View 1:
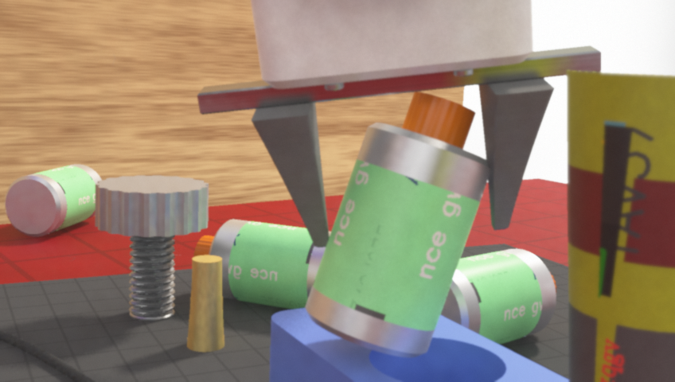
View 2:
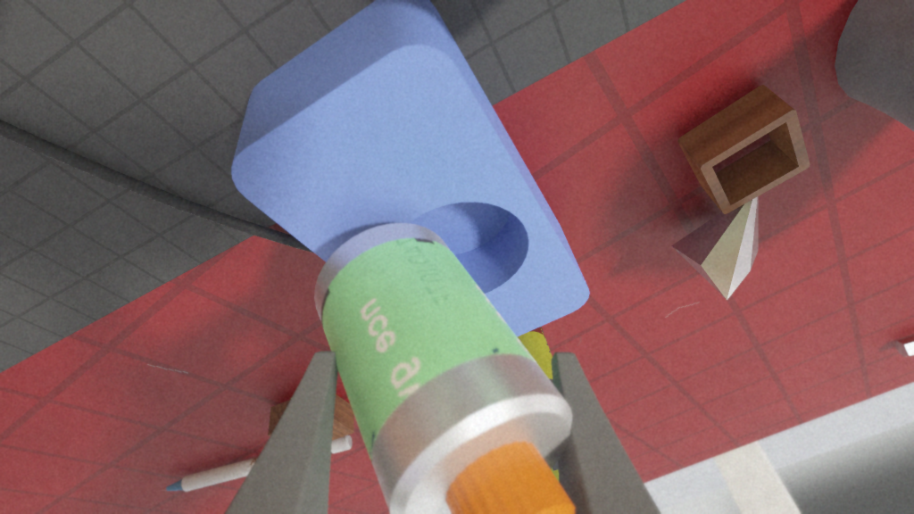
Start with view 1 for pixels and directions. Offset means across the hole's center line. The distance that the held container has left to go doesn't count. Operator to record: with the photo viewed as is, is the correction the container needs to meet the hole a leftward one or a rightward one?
Rightward
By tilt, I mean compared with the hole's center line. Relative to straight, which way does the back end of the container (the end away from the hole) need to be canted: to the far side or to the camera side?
Camera side
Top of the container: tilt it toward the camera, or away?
Toward
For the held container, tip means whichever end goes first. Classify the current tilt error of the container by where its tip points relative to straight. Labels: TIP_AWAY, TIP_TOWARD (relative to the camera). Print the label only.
TIP_TOWARD
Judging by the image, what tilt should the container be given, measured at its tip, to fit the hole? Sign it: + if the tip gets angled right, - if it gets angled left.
16°
